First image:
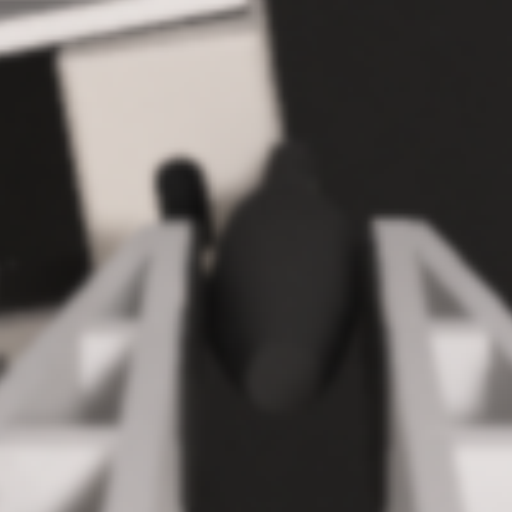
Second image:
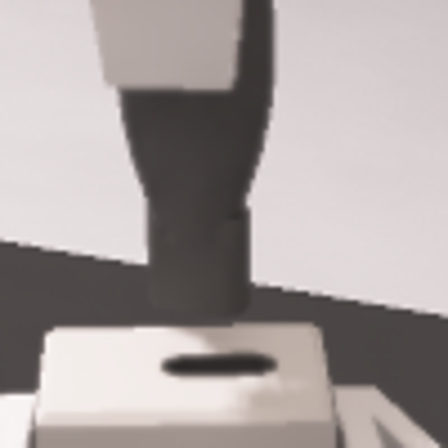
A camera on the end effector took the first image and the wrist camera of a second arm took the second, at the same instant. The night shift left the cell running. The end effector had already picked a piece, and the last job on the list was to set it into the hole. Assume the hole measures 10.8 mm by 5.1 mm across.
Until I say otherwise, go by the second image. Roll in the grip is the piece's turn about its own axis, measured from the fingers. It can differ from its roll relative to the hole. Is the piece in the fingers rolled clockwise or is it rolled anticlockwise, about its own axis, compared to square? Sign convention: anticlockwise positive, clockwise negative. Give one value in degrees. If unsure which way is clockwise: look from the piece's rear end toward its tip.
-17
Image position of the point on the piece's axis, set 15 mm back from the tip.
[196, 159]
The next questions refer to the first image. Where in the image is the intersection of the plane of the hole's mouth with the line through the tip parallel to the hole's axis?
[282, 179]
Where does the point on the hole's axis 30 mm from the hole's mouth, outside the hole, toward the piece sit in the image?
[172, 331]
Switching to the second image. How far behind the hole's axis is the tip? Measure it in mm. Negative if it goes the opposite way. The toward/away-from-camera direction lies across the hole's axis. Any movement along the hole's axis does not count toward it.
10.1
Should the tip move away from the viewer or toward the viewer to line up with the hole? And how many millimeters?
toward, 10.1 mm
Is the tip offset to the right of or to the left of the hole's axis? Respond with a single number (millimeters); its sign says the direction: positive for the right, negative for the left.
-1.8
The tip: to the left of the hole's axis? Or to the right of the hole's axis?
left
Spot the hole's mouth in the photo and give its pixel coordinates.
[218, 365]
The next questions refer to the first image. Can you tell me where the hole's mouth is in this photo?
[184, 207]
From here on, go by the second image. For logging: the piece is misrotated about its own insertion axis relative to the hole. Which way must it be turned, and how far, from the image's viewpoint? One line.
counterclockwise 24 degrees
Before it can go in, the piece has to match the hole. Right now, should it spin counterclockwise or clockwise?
counterclockwise
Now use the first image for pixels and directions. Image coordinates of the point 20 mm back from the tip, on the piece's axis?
[282, 264]
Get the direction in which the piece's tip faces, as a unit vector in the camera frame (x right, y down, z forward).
[0.09, -0.36, 0.93]
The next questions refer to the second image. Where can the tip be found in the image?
[198, 303]
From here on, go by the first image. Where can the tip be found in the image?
[282, 186]
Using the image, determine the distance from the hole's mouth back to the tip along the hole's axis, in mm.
2.0 mm
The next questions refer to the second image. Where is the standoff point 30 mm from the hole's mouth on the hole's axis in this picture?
[215, 56]
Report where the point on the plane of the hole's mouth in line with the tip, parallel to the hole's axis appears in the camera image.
[199, 322]
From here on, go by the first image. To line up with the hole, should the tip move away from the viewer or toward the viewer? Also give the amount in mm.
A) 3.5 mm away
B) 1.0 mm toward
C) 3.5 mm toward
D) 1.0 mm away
A
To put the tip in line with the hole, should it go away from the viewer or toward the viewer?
away
